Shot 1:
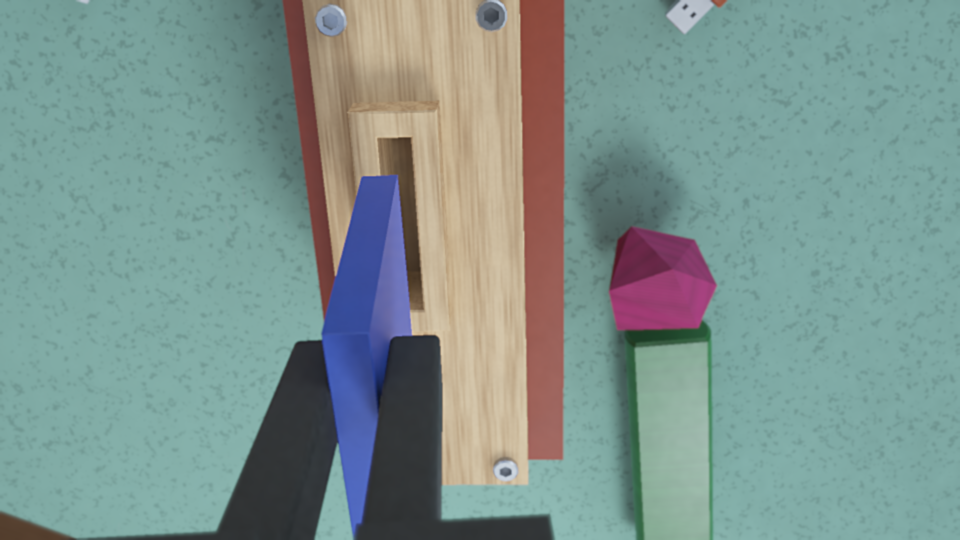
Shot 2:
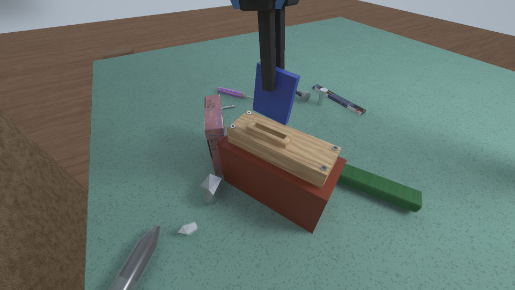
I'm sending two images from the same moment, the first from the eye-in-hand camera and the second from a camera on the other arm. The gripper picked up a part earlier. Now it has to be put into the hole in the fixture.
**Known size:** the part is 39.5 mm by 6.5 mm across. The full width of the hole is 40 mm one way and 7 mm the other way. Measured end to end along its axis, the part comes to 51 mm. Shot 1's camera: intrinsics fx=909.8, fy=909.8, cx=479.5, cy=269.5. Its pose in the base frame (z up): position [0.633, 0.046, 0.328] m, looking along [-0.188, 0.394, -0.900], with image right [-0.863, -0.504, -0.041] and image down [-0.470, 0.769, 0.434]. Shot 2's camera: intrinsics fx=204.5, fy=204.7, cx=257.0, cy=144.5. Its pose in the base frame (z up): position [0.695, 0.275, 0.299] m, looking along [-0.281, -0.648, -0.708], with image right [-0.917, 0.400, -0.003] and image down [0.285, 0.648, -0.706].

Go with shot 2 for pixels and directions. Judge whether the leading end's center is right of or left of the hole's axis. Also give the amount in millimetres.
0 mm
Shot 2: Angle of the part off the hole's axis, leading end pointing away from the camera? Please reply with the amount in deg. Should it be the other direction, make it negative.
0
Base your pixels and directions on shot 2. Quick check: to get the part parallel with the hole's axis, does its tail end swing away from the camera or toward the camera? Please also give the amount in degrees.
0°
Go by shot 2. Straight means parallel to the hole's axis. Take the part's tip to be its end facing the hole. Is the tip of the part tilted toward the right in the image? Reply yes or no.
no
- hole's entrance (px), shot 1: (401, 228)
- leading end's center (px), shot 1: (389, 268)
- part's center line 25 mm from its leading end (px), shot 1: (377, 342)
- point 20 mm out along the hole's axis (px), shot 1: (388, 269)
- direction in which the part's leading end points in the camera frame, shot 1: [0.00, -0.51, 0.86]
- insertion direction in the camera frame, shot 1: [0.04, -0.43, 0.90]
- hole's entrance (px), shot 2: (269, 130)
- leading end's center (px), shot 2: (270, 116)
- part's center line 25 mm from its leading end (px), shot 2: (273, 95)
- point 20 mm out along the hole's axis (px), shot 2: (270, 115)
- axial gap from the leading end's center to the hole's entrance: 20 mm
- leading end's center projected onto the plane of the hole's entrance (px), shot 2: (269, 130)
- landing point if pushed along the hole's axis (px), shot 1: (401, 228)
